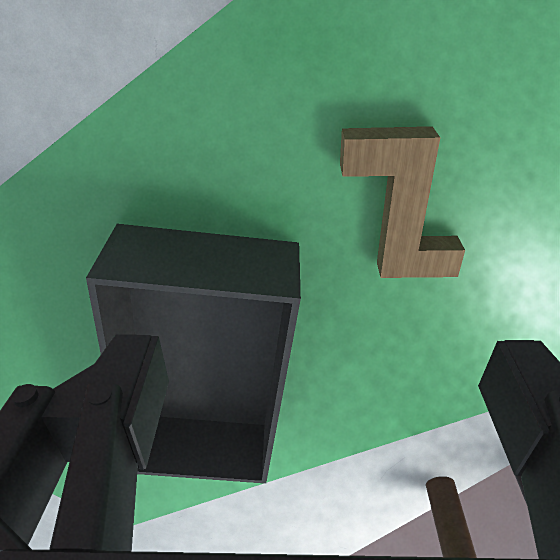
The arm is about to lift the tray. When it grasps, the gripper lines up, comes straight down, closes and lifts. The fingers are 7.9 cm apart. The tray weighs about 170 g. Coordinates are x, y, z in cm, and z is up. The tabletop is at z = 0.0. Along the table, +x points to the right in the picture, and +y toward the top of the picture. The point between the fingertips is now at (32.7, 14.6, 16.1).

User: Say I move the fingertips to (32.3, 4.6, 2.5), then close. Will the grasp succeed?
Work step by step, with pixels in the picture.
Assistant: Open fingertips: (231, 301) and (359, 303)
Their height above the table: 2.5 cm
Way in: clear.
The fingers overlap it by 2.9 cm from their tips.
Width at the pads: 0.5 cm
Once gripped, the pads press on it head-on.
Weight: about 170 g
Center of mass: (203, 362), 8.8 cm horizontally from the middle of where it's gripped
The pads can hold that.
Answer: Yes
